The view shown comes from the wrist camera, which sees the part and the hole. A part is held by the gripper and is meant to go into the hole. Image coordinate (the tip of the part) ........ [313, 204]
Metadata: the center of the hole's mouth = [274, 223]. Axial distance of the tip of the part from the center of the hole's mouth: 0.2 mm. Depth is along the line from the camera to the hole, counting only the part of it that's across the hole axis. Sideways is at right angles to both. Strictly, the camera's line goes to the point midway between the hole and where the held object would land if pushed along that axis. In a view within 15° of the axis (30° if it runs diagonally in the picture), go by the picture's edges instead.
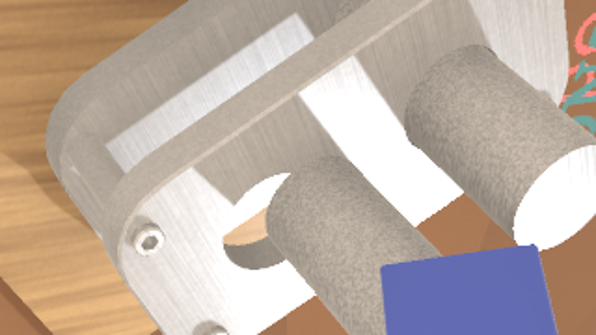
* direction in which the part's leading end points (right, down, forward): [-0.47, -0.69, 0.55]
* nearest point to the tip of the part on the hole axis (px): [274, 224]
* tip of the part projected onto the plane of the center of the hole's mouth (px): [312, 203]

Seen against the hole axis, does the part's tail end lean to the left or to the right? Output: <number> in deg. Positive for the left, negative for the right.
-1
